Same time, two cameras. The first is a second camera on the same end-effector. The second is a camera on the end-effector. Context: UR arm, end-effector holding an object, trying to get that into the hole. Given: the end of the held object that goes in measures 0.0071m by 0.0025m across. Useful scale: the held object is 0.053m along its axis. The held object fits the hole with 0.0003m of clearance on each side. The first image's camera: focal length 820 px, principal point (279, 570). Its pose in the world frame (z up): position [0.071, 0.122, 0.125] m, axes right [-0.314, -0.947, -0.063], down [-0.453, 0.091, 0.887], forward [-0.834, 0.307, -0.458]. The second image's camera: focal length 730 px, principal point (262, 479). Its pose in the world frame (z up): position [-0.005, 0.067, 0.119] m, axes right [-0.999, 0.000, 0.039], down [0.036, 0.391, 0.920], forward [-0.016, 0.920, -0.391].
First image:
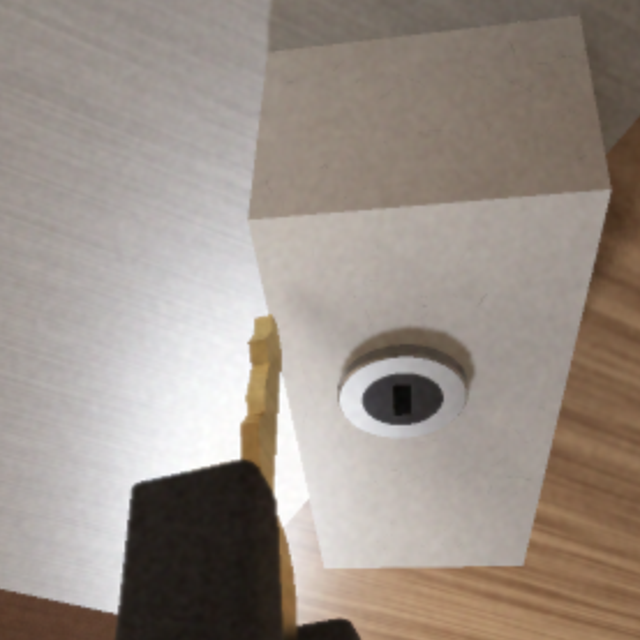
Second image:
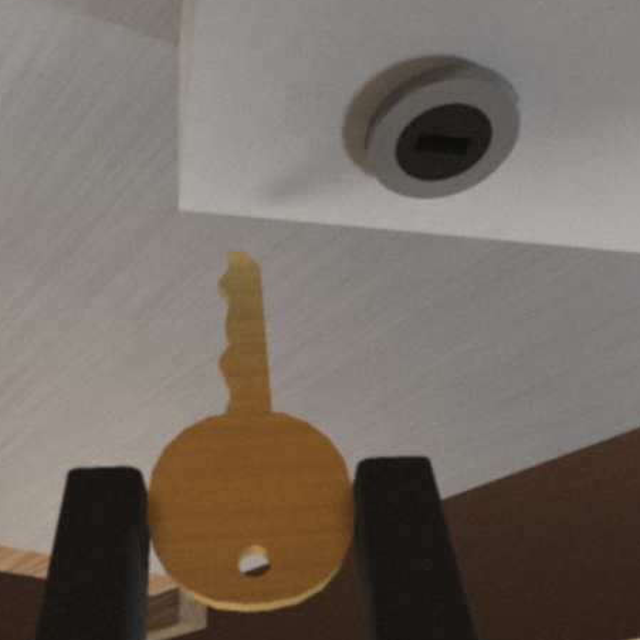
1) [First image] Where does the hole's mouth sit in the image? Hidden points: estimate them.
(402, 400)
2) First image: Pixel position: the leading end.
(266, 321)
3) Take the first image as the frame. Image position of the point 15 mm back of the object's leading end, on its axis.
(259, 413)
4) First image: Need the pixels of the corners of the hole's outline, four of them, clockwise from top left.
(392, 385), (411, 384), (411, 414), (393, 415)
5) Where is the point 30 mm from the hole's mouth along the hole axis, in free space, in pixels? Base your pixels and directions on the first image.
(403, 563)
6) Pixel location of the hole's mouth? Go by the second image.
(443, 144)
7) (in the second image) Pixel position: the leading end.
(235, 256)
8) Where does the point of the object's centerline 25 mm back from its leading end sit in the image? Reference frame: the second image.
(244, 403)
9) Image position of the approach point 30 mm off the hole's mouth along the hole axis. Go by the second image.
(476, 327)
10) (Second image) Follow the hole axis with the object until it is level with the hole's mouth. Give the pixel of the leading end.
(234, 217)
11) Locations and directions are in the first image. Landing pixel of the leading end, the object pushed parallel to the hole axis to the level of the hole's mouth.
(269, 280)
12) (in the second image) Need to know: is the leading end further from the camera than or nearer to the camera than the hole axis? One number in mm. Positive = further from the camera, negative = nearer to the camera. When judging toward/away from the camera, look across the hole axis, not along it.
+7.7
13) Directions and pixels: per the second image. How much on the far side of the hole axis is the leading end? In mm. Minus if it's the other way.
+7.7
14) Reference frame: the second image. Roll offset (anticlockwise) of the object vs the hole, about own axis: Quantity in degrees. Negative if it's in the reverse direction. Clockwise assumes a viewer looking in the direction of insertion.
+10
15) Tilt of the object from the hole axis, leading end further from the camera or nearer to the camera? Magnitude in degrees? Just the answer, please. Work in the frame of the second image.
0°
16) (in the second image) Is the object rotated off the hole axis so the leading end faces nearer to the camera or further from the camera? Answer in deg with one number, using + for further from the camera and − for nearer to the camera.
0
